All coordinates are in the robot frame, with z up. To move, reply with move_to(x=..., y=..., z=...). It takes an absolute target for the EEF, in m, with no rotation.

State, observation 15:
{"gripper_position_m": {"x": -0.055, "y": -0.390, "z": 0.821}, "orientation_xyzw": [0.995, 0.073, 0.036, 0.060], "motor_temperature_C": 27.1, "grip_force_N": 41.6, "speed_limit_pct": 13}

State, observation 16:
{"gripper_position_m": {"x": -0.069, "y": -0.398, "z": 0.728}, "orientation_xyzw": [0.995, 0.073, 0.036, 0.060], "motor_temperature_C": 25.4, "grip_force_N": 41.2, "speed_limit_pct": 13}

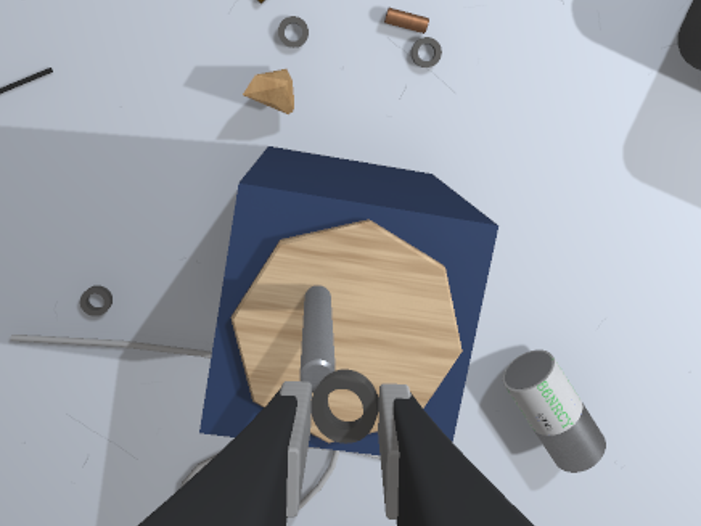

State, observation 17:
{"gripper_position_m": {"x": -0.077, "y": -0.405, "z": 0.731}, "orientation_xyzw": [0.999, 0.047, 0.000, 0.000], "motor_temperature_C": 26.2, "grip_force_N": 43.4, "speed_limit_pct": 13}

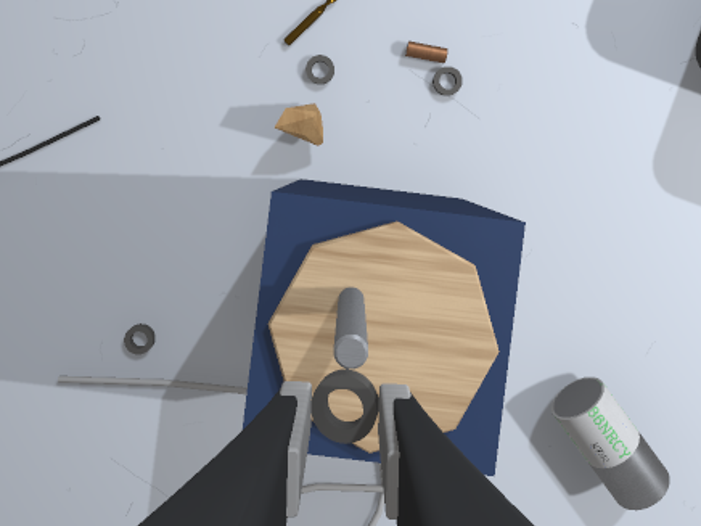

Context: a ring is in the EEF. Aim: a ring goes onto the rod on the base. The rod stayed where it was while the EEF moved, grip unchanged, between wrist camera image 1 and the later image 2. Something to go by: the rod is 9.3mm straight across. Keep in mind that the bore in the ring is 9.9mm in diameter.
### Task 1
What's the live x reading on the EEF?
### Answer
-0.077 m
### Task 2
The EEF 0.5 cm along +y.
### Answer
move_to(x=-0.077, y=-0.400, z=0.731)
